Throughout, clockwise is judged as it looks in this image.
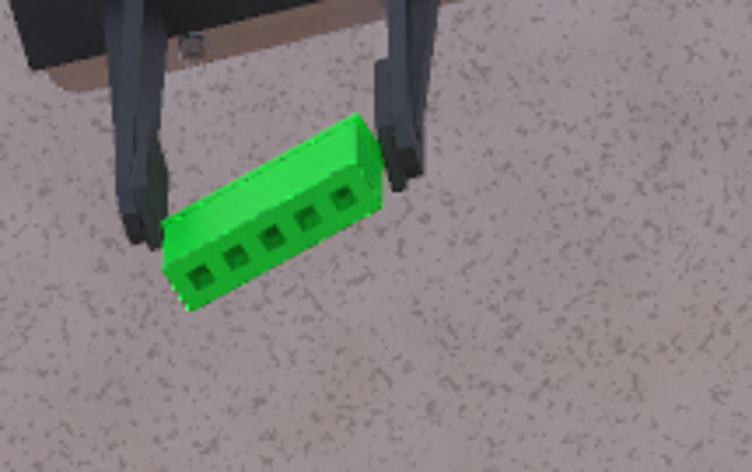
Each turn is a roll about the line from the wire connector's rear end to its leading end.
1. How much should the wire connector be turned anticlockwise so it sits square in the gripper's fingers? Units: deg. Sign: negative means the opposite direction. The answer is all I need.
-16
